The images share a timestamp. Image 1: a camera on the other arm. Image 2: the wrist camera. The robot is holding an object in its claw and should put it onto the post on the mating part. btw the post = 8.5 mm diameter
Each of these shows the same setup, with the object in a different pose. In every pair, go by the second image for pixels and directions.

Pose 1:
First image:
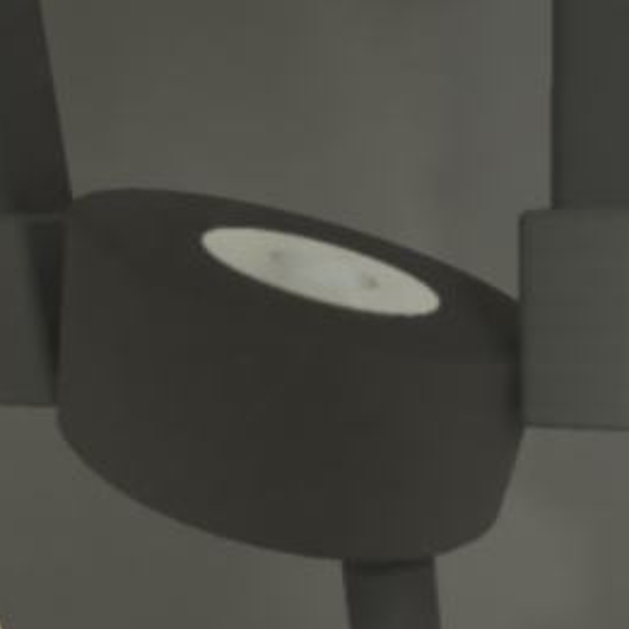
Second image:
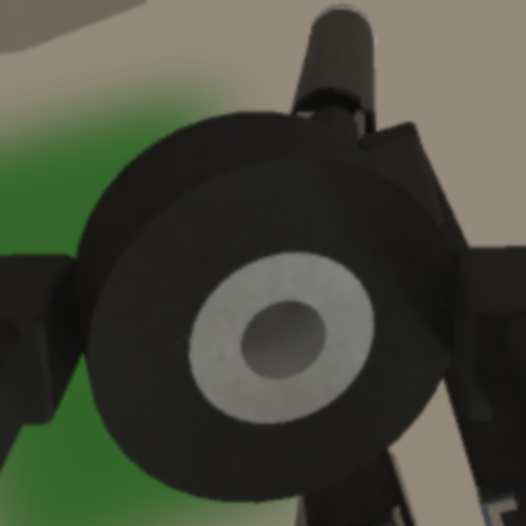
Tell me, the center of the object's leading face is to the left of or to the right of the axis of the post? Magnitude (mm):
Left, 7.8 mm
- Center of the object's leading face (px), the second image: (244, 270)

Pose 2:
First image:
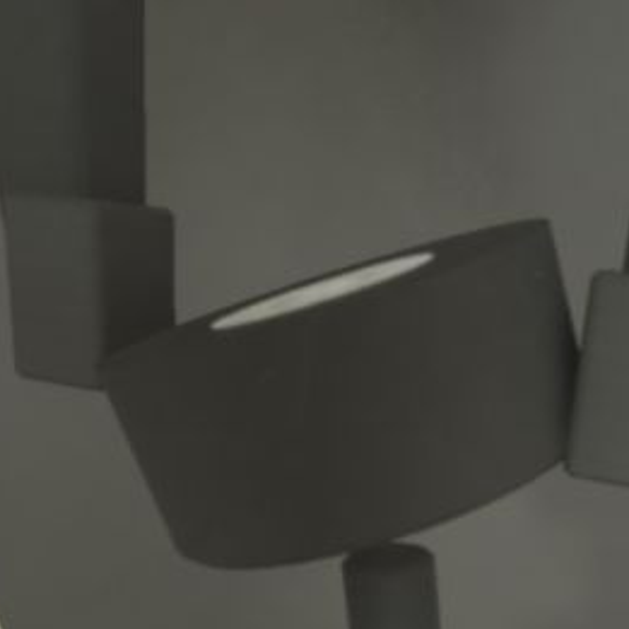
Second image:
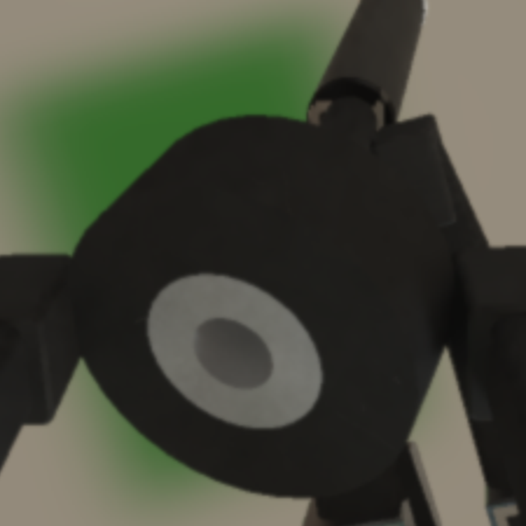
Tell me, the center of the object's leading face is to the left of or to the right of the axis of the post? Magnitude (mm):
Left, 0.5 mm
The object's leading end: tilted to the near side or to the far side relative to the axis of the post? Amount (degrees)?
Near side, 9 degrees
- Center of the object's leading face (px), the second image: (292, 265)

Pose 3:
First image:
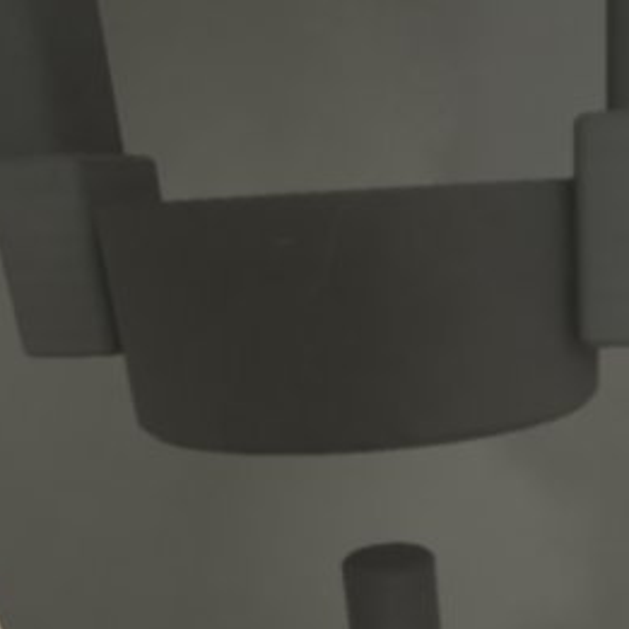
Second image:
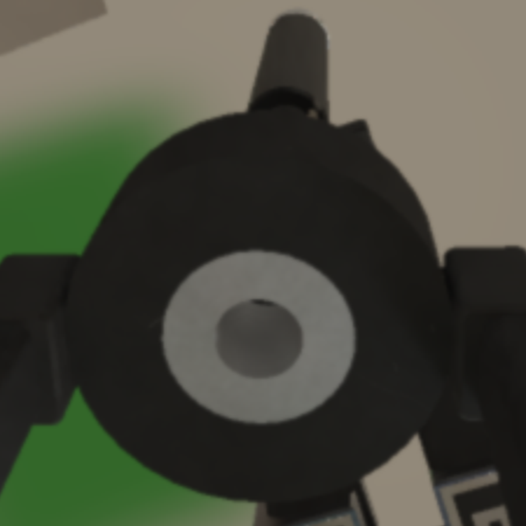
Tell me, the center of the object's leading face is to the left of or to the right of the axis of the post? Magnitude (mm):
0.0 mm
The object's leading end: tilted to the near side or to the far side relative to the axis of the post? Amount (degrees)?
0 degrees
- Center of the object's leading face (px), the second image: (267, 270)

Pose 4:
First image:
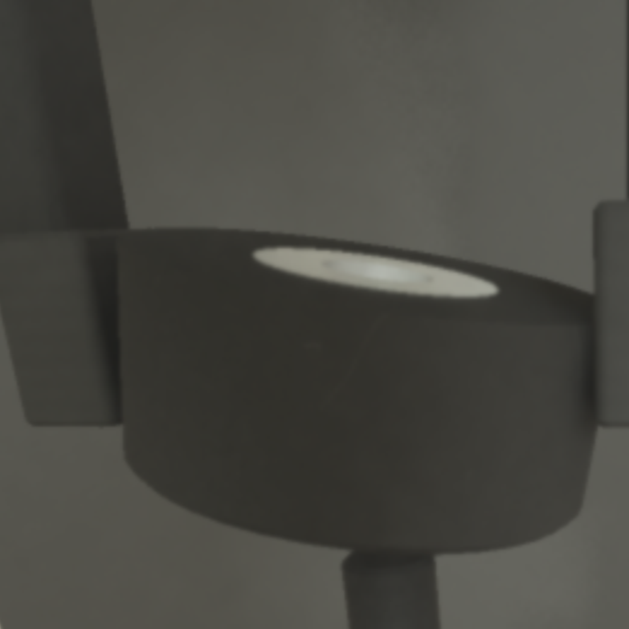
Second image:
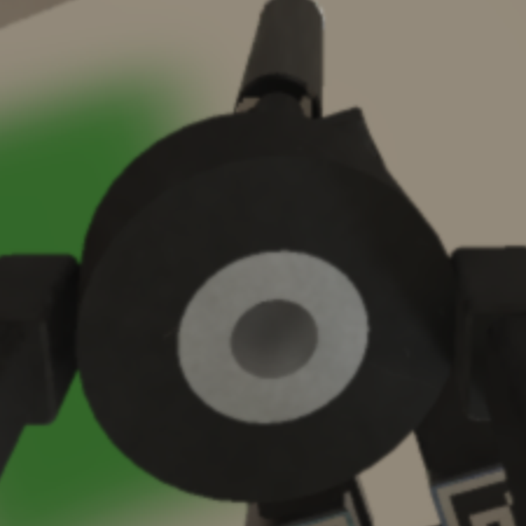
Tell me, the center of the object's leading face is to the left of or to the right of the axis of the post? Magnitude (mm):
Left, 0.3 mm
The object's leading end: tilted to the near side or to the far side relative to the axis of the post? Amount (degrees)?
Far side, 3 degrees
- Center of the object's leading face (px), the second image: (252, 270)

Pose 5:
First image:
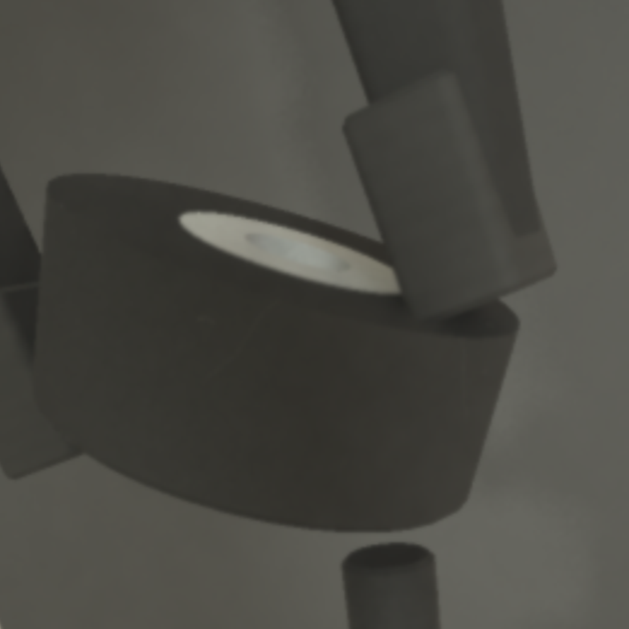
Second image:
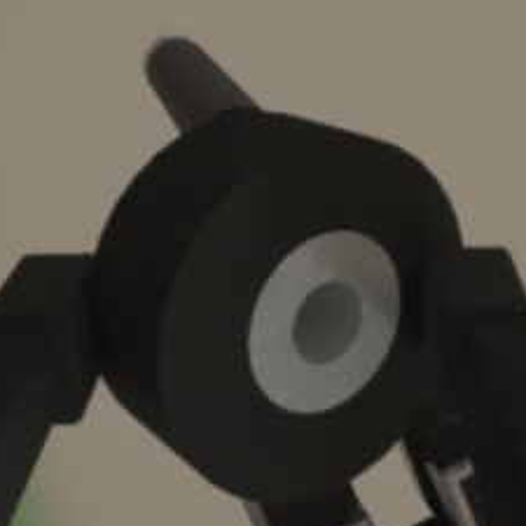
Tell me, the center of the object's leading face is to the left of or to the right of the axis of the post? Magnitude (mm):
Left, 11.3 mm
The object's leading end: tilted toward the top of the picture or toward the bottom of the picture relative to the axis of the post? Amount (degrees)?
Down, 2 degrees
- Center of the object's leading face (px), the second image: (241, 277)

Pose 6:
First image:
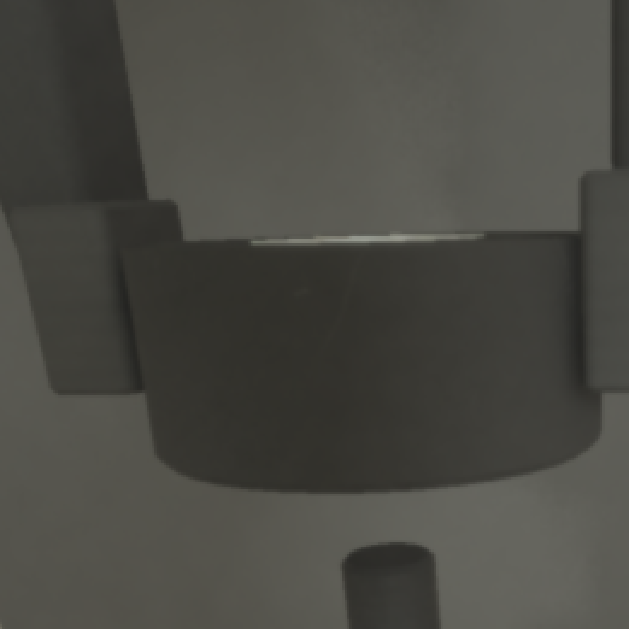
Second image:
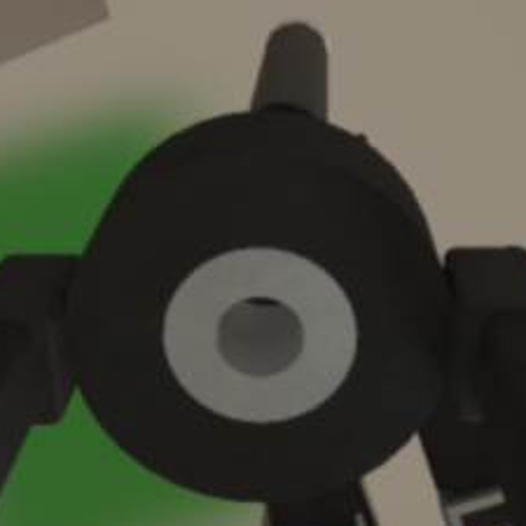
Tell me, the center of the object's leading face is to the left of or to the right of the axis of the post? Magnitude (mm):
Left, 0.3 mm
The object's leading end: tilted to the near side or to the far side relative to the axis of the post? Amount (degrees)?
Far side, 1 degree
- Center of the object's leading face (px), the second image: (265, 271)
